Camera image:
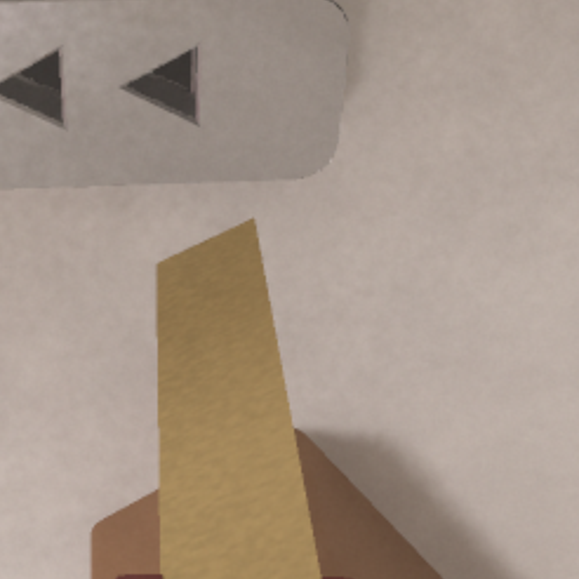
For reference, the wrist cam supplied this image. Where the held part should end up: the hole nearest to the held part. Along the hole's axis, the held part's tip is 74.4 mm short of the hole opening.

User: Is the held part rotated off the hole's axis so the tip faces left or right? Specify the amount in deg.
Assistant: Right, 2°

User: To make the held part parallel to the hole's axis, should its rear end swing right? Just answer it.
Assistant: Yes

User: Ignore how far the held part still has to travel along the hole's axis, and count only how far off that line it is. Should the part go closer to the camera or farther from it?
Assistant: Farther

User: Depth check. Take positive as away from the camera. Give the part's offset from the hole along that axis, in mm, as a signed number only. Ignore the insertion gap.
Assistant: -1.2

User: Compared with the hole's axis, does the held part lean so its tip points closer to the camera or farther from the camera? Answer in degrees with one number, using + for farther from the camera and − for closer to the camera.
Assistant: 4

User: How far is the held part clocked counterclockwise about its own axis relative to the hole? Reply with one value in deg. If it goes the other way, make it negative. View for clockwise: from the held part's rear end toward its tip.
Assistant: -1

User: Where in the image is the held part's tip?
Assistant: (219, 264)

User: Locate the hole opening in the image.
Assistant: (173, 85)

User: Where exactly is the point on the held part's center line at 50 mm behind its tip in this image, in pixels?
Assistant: (242, 466)

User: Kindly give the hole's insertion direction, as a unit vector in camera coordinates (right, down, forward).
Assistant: [-0.04, -0.51, 0.86]

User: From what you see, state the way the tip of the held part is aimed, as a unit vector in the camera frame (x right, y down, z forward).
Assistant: [0.01, -0.45, 0.89]

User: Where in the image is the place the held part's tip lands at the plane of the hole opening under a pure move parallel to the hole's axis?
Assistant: (186, 79)
